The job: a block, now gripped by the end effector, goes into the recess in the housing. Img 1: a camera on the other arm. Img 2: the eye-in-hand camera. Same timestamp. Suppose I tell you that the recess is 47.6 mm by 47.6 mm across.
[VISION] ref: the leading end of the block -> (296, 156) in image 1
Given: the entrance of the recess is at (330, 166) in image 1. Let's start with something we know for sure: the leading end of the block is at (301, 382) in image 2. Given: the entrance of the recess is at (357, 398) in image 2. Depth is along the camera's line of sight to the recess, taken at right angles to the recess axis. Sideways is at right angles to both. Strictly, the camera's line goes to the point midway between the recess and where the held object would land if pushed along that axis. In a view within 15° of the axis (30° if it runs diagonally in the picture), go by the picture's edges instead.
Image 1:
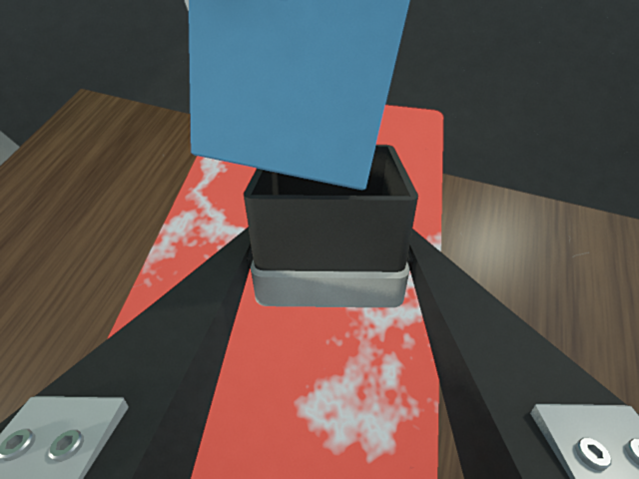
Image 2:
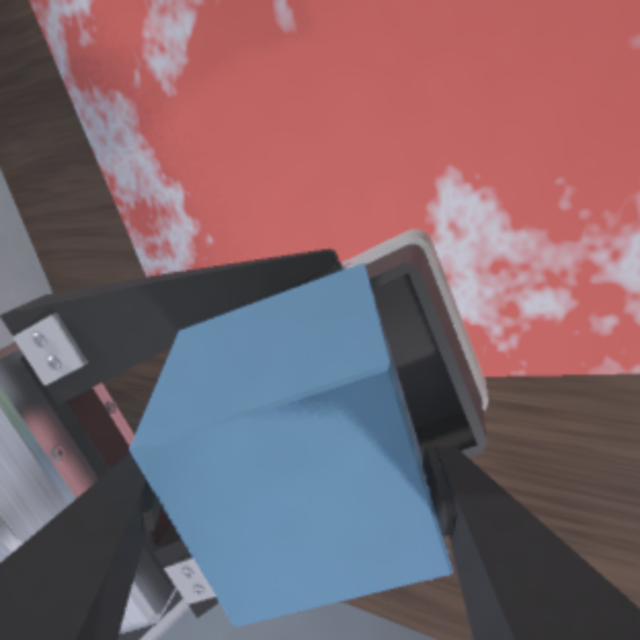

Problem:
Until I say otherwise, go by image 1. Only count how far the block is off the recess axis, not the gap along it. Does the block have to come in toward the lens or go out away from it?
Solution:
out

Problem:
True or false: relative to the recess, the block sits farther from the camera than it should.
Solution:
False

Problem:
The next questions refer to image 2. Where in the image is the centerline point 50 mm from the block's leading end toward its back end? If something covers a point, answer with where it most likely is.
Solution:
(300, 497)

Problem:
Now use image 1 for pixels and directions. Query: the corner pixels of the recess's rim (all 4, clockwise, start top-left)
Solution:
(274, 145), (387, 146), (410, 196), (250, 194)

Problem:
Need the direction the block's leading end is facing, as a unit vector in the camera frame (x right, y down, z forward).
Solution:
[-0.17, 0.88, 0.44]

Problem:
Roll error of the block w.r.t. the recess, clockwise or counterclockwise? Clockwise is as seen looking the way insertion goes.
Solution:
clockwise

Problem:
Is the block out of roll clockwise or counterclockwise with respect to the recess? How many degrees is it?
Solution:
clockwise, 7 degrees

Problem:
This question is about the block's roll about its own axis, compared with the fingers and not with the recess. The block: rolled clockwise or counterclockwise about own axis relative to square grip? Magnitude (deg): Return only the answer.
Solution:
counterclockwise, 21 degrees

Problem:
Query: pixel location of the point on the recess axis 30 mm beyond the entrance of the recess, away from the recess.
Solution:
(331, 72)

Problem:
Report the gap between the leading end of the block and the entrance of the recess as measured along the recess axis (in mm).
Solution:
6.8 mm

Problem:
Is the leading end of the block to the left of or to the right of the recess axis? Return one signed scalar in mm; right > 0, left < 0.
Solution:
-11.8

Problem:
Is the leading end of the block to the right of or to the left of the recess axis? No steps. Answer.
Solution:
left

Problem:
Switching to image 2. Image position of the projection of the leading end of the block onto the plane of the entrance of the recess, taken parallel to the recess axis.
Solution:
(306, 373)

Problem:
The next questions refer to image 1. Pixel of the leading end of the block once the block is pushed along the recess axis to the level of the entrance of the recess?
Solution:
(297, 176)

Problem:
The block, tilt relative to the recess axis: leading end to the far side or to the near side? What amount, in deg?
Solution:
near side, 7 degrees

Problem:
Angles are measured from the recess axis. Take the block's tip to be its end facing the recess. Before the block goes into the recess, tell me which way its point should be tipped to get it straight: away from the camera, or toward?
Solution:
Away

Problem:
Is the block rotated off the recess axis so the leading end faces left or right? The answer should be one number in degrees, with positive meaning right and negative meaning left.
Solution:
-10

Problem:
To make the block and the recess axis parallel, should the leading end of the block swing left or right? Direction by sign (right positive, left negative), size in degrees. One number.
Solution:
10

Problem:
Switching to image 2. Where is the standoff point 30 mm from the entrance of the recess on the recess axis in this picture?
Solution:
(340, 447)

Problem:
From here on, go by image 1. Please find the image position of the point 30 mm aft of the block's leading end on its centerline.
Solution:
(309, 50)

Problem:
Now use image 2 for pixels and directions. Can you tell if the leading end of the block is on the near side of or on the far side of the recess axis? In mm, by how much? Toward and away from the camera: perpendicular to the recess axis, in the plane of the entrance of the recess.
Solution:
near side, 0.7 mm
